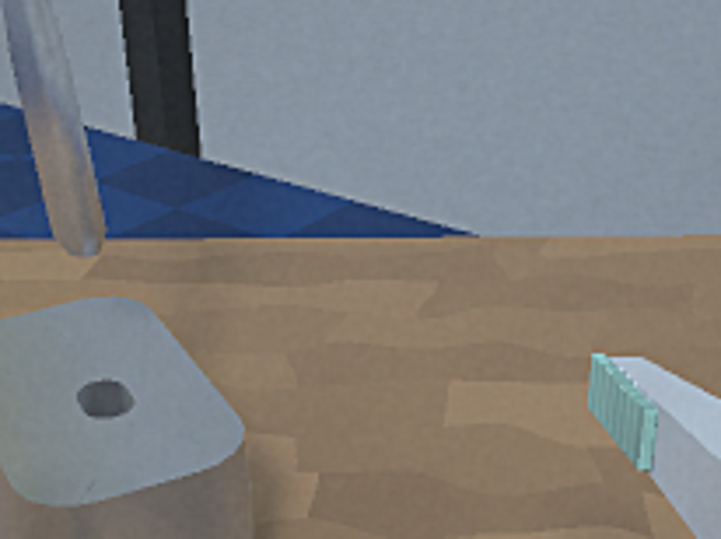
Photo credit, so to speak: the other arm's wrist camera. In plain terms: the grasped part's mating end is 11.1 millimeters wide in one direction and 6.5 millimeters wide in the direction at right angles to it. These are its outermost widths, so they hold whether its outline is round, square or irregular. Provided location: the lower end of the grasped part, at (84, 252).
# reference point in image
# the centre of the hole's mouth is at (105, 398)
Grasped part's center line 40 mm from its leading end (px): (33, 32)
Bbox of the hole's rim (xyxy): [75, 380, 134, 418]
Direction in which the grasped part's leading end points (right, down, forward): [0.17, 0.89, 0.41]
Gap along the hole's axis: 27.8 mm
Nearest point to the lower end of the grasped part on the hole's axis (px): (84, 264)
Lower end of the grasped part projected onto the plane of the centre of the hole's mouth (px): (104, 385)

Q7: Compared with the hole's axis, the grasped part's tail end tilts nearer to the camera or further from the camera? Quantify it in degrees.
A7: Further, 3°

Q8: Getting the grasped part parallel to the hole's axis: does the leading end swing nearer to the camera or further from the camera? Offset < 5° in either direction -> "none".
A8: none

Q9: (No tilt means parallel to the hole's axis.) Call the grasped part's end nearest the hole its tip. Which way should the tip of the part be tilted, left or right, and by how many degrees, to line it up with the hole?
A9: Left, 4 degrees

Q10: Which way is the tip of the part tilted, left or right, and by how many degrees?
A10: Right, 4 degrees

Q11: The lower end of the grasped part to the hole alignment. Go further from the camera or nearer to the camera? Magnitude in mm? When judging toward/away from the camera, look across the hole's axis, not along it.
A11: Nearer, 5.2 mm

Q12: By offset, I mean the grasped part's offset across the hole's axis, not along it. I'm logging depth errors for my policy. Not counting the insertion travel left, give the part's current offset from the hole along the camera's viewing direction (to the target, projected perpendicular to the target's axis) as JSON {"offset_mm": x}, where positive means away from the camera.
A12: {"offset_mm": 5.2}

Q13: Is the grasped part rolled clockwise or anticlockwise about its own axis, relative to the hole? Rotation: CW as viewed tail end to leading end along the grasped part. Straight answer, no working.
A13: Anticlockwise

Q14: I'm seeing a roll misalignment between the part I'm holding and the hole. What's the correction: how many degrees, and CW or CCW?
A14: 30° CW
